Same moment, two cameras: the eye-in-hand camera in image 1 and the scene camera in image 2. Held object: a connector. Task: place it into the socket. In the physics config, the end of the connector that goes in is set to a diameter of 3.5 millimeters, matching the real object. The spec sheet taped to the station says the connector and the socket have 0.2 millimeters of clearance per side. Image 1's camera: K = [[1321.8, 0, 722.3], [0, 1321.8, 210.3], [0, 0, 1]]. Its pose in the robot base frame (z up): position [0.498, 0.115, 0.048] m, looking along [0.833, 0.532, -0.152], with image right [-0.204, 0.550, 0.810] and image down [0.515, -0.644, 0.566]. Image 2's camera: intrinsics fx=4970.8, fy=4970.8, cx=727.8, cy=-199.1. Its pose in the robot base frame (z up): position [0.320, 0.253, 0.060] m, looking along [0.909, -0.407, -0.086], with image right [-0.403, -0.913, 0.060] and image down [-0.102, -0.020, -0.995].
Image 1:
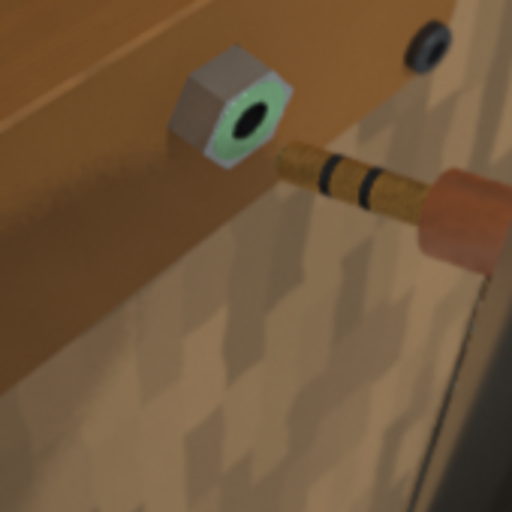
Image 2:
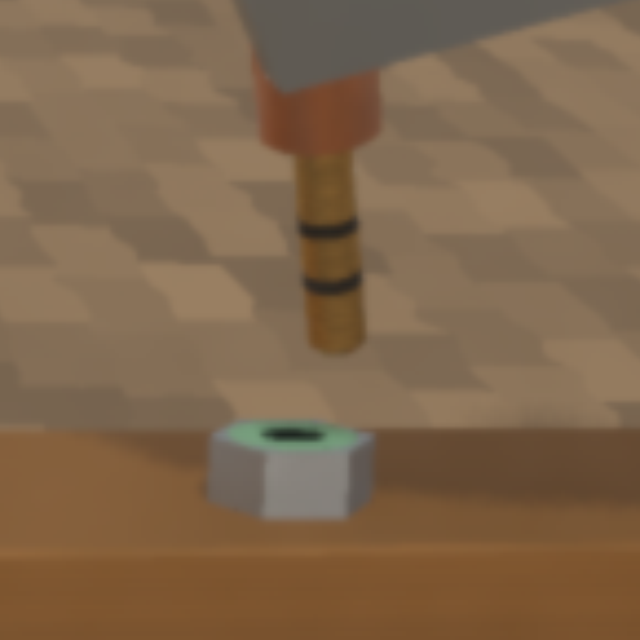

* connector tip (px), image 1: (285, 159)
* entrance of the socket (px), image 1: (249, 120)
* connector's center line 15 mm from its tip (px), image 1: (453, 215)
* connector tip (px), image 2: (338, 346)
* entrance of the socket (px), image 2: (293, 435)
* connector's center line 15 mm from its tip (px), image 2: (319, 113)
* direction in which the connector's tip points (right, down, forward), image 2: [0.04, 0.93, 0.36]
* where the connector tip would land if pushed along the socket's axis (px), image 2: (332, 442)
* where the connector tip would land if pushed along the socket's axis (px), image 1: (231, 119)
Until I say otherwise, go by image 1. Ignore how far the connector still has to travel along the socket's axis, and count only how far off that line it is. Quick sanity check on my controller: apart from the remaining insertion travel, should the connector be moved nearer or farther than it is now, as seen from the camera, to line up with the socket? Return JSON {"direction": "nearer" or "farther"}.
{"direction": "farther"}
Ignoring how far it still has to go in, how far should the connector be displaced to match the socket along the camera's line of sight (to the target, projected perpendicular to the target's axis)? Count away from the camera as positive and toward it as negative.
+2.6 mm
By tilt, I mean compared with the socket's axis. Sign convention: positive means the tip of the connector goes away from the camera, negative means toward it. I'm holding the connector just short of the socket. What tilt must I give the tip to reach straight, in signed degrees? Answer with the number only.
-7
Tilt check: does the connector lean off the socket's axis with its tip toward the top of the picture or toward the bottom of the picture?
down
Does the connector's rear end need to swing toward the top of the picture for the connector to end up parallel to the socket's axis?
no
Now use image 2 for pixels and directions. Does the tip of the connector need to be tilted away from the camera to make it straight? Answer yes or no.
no
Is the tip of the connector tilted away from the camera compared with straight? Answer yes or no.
yes
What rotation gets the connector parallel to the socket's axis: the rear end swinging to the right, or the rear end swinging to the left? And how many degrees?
right, 7°
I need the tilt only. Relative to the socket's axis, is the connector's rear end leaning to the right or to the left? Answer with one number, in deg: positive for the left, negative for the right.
7
